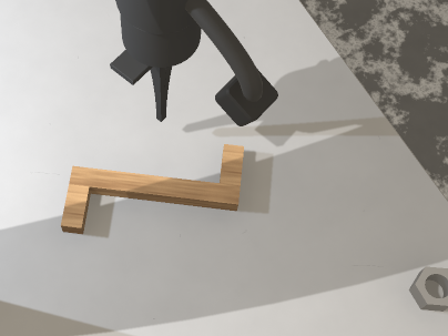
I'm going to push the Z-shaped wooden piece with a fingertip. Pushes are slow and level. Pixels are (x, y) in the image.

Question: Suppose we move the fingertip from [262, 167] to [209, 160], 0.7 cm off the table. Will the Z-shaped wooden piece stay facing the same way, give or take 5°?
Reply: No

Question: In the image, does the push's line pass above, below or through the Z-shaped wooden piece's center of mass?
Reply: Above it

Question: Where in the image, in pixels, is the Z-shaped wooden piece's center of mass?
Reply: [154, 188]
